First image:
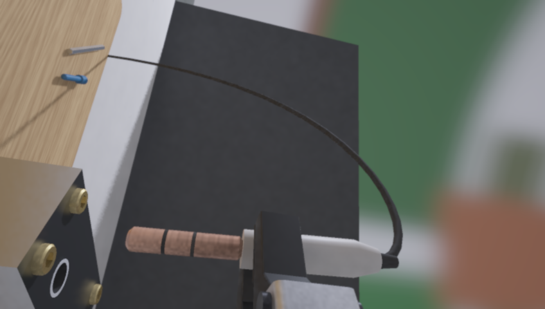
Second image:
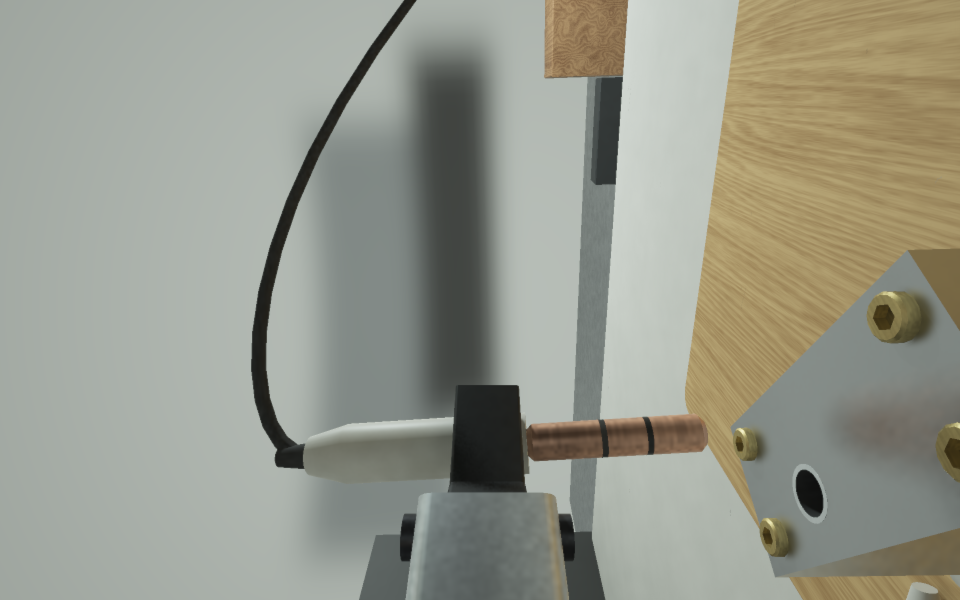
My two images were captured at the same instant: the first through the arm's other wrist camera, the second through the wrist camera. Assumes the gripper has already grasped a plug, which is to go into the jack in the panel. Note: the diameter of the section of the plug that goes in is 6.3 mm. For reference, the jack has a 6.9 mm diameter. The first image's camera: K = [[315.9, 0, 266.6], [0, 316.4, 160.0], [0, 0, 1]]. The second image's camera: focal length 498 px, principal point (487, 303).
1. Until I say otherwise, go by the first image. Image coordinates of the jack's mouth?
(59, 277)
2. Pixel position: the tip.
(128, 238)
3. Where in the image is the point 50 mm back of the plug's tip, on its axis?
(312, 254)
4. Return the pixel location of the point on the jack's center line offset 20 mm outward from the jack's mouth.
(147, 285)
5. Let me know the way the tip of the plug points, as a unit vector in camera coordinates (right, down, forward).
[-0.99, -0.12, -0.11]
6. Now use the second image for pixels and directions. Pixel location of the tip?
(703, 432)
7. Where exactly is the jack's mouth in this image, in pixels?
(809, 493)
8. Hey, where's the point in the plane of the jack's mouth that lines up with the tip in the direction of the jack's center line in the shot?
(776, 430)
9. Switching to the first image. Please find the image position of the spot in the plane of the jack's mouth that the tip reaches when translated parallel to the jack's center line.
(78, 232)
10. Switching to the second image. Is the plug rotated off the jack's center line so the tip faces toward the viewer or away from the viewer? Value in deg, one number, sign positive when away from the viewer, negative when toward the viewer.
-4
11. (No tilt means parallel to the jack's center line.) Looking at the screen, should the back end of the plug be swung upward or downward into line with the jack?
upward
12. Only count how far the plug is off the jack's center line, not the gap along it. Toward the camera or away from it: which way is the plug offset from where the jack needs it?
Away
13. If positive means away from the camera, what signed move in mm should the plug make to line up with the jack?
-6 mm
